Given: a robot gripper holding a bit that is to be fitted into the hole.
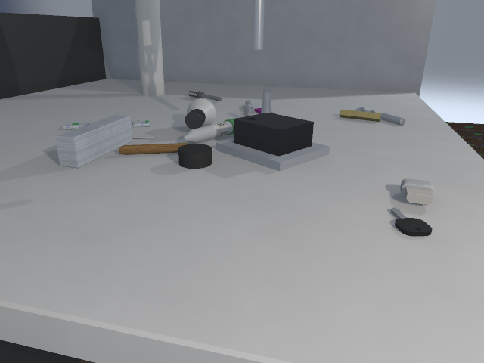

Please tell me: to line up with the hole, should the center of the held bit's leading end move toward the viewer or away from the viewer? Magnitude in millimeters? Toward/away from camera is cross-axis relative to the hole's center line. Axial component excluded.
Hard to tell from this view: somewhere between 4.0 mm away and 28.0 mm away. A closer look or another angle would help.

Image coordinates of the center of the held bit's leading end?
(257, 50)

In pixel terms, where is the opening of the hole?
(250, 118)

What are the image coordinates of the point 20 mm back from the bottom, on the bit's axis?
(258, 31)

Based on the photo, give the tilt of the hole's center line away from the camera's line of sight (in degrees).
78

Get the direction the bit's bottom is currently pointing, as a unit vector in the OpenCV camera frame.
[0.00, 0.93, 0.38]

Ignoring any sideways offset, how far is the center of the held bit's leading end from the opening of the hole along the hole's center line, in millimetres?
81.3 mm

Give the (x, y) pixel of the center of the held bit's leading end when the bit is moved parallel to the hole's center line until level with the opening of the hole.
(256, 121)
